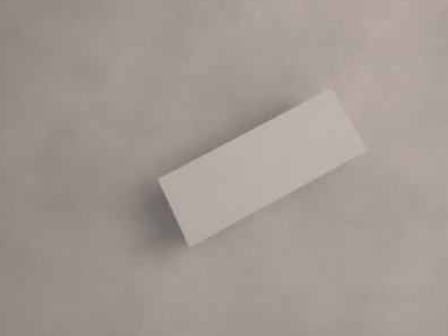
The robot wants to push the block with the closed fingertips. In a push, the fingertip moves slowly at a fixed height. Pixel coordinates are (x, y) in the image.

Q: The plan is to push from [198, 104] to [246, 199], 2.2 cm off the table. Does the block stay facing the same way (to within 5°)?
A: No
